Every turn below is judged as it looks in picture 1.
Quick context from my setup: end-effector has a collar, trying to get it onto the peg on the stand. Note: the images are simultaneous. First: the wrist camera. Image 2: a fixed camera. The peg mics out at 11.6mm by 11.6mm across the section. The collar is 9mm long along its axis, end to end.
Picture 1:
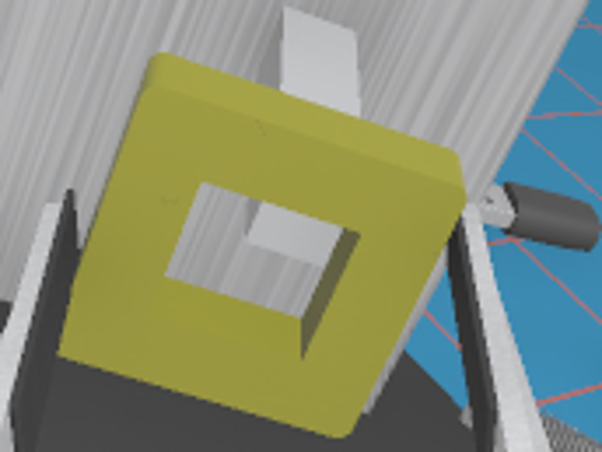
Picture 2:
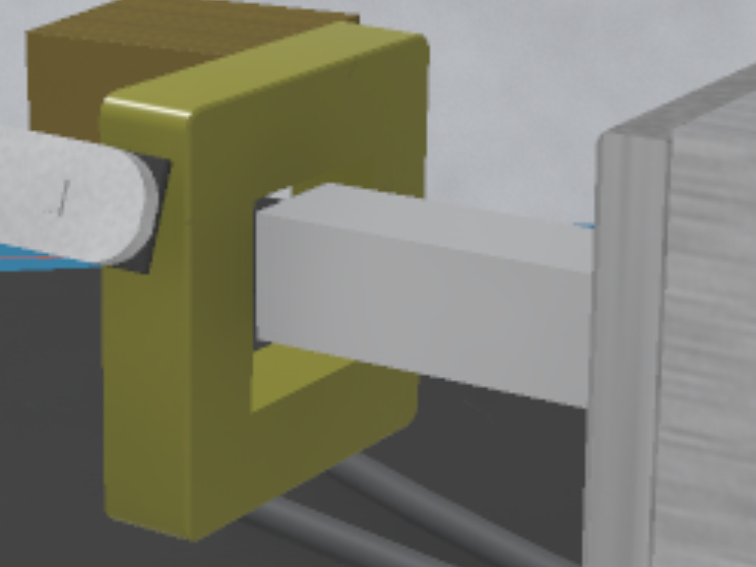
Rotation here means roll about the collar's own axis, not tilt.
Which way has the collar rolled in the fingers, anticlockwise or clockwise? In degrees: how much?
21 degrees clockwise

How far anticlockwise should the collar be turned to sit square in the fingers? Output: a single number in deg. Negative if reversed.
21
